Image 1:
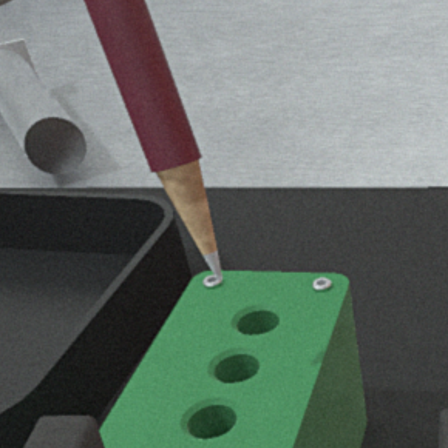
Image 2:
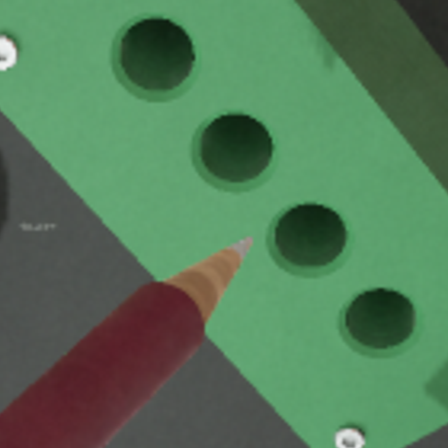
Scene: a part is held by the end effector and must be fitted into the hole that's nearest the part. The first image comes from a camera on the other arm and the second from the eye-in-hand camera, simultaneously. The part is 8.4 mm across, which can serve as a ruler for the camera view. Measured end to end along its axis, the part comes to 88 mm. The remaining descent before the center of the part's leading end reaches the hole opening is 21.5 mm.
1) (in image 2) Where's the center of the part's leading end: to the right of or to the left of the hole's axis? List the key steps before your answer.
Leading end at [249, 239], hole at [235, 151]
Gap along the axis ≈ 21.5 mm
Pushed straight in, it lands at [267, 155]
Its miss has a component of 32.3 px to the right
Scale that way ≈ 8.38 px/mm
Offset = 32.3 / 8.38 = 3.9 mm
Answer: Right

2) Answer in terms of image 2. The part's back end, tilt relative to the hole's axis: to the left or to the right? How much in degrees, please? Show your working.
Leading end at [249, 239]
30 mm back along its center line: [115, 369]
If it were straight, that would be at [217, 395]
The difference has a component of 105.4 px to the left
At about 10.94 px/mm, that's 105.4 / 10.94 = 9.6 mm
Its back end leans asin(9.6 / 30) = 19° that way, so its leading end points to the right
Answer: 19° left
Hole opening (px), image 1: [235, 364]
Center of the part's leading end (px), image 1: [220, 279]
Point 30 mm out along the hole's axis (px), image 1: [198, 226]
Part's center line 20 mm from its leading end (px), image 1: [176, 163]
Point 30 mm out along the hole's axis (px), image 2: [204, 273]
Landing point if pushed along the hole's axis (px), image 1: [245, 374]
